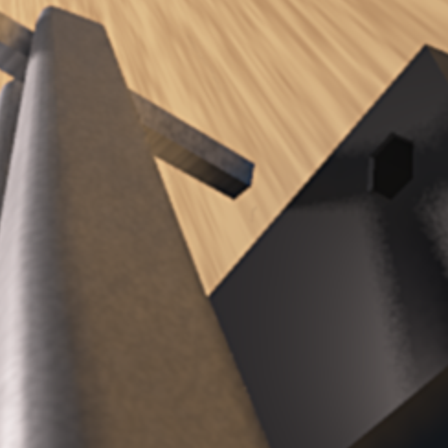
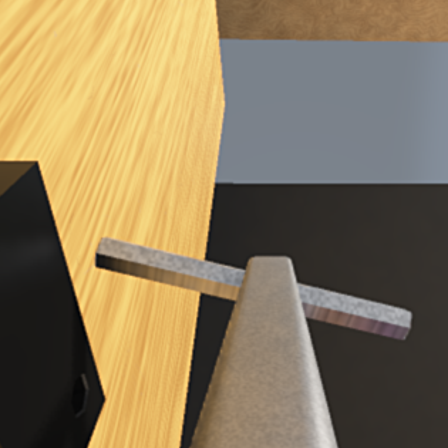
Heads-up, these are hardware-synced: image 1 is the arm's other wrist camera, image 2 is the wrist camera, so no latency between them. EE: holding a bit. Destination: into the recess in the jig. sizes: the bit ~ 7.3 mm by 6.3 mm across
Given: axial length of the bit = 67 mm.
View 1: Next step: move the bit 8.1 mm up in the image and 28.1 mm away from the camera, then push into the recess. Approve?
Not yet. That move goes the wrong way. Swing the bit's rear end 9 degrees down in the image and 12 degrees away from the camera, pivoting on its tip. Shift the bit 8.1 mm up in the image and 28.1 mm towards the camera. Then slide it straight in.
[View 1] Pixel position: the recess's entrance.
(390, 167)
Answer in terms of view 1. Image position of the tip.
(239, 179)
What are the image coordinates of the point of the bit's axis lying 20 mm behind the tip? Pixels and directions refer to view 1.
(141, 122)
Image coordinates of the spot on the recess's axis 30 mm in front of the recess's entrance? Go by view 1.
(170, 87)
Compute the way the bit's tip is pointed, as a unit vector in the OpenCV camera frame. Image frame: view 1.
[0.76, 0.47, 0.45]
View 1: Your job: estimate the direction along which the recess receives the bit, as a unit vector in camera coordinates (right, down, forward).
[0.90, 0.33, 0.28]
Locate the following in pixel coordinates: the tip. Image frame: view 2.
(99, 251)
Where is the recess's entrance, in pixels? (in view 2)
(80, 395)
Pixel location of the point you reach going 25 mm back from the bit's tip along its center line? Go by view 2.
(219, 280)
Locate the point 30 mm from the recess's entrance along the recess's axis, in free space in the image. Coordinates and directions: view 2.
(229, 392)
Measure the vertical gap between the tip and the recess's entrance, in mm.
3.5
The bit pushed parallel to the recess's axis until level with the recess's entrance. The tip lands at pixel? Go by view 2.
(82, 251)
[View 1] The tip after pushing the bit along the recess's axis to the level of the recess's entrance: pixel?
(259, 185)
